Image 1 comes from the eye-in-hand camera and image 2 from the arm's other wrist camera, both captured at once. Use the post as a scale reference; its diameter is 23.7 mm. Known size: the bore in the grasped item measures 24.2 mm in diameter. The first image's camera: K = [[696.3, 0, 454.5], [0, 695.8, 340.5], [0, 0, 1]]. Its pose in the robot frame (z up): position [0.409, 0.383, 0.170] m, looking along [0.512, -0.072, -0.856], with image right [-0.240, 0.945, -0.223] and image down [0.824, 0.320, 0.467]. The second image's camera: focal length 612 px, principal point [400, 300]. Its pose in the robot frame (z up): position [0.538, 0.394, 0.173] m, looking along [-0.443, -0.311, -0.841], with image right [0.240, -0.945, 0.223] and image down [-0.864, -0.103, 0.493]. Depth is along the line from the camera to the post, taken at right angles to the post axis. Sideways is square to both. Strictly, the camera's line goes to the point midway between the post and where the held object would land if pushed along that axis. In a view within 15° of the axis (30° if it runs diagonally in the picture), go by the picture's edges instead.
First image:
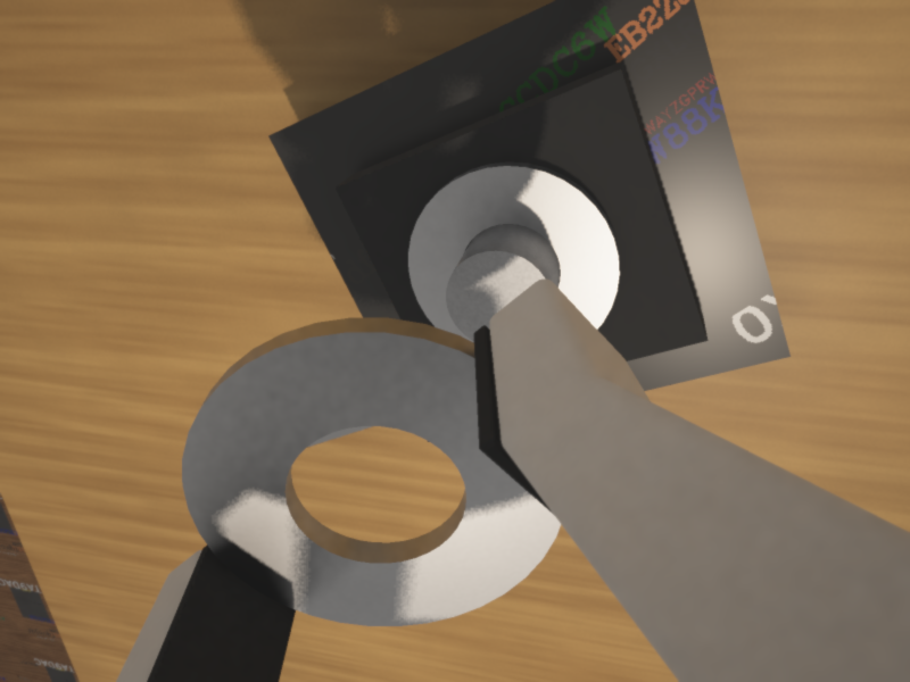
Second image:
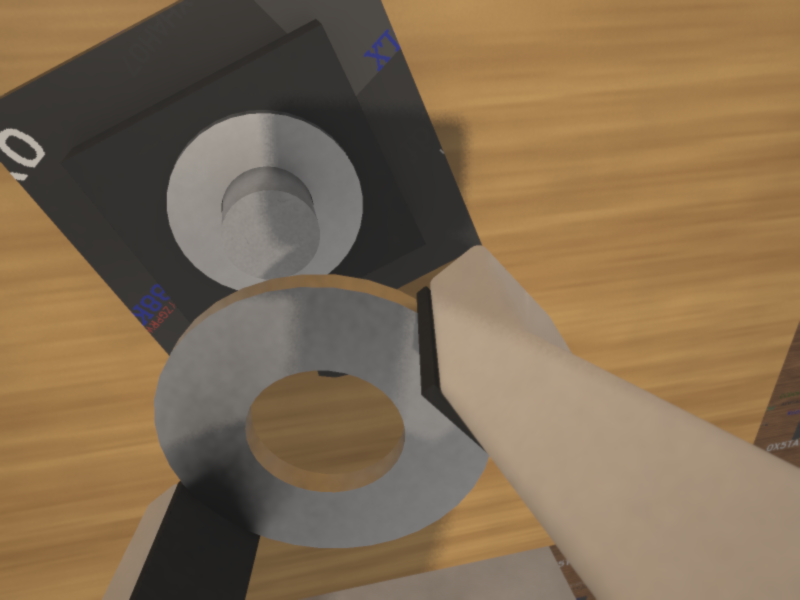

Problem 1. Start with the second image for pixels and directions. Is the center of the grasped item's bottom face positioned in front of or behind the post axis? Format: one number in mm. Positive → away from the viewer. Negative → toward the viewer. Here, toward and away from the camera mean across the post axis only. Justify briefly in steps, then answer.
The second image: leading end at [328, 417], post at [271, 236]
The first image: leading end at [378, 479], post at [498, 301]
Let g be the gap along the axis, d the offset away from the second image's camera, and s the offset to the right in the second image
s ≈ 5.4 mm
In the second image it looks 29.0 mm out along the axis: 0.41 g + 0.91 d - 0.04 s = 29.0
In the first image it looks 29.0 mm out along the axis: 0.45 g - 0.84 d + 0.32 s = 29.0
Solving: g = 65.5 mm, d = 2.6 mm
=> 2.6
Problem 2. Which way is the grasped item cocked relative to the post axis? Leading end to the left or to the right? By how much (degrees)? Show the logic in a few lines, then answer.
Leading end at [328, 417]
10 mm back along its center line: [321, 464]
If it were straight, that would be at [336, 463]
The difference has a component of 15.7 px to the left
At about 7.07 px/mm, that's 15.7 / 7.07 = 2.2 mm
Its tail end leans asin(2.2 / 10) = 13° that way, so its leading end points to the right
=> 13° right
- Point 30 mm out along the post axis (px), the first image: [470, 370]
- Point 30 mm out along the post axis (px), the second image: [278, 296]
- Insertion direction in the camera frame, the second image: [-0.22, -0.49, 0.84]
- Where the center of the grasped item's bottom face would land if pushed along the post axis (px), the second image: [295, 243]
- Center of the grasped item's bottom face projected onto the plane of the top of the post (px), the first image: [473, 288]
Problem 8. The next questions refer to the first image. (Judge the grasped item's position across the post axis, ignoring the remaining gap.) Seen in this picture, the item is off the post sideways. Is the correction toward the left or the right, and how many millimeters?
Toward the right, 6.1 mm
